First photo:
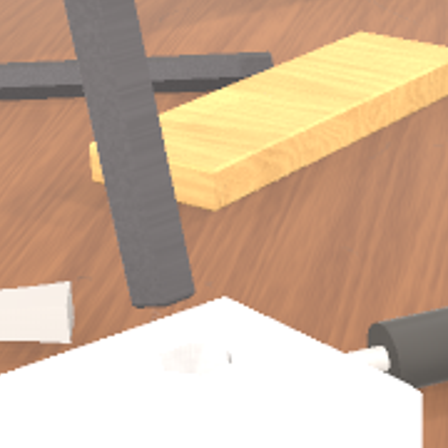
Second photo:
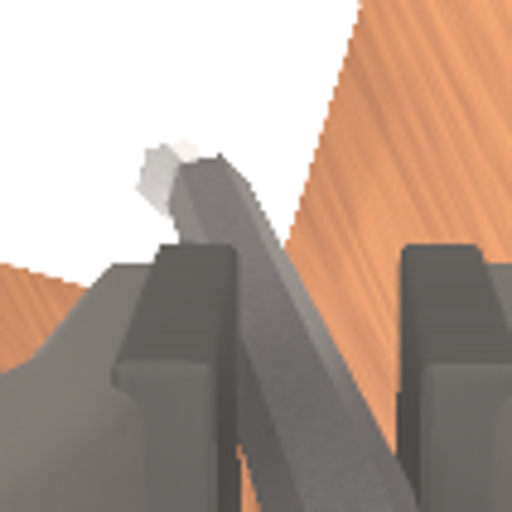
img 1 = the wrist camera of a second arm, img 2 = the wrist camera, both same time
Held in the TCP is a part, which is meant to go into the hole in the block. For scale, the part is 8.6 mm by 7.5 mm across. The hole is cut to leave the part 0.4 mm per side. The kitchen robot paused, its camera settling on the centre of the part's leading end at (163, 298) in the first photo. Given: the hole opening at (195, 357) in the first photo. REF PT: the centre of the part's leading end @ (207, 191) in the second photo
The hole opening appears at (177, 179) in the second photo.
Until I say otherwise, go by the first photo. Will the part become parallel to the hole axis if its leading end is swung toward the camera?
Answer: No
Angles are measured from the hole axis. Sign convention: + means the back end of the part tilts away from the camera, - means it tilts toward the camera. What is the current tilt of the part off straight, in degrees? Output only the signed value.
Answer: +7.7
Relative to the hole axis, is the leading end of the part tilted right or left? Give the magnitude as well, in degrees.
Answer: Right, 7.5°
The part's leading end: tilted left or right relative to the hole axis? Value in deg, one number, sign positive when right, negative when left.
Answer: 7.5
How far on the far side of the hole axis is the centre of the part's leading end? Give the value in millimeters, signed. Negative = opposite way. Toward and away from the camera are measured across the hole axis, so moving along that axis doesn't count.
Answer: 1.9
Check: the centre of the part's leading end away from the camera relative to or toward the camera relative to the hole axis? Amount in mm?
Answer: Away, 1.9 mm
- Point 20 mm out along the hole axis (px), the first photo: (184, 199)
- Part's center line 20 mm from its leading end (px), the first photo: (127, 131)
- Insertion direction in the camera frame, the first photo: [-0.01, 0.88, 0.48]
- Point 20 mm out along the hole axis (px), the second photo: (156, 232)
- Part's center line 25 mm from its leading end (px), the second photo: (241, 271)
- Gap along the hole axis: 7.0 mm
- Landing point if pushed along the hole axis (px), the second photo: (212, 175)
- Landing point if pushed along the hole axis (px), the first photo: (167, 352)
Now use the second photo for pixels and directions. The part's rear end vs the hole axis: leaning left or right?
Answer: Right
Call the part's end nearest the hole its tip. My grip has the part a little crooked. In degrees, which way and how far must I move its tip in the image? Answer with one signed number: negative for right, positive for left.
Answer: -10.6°
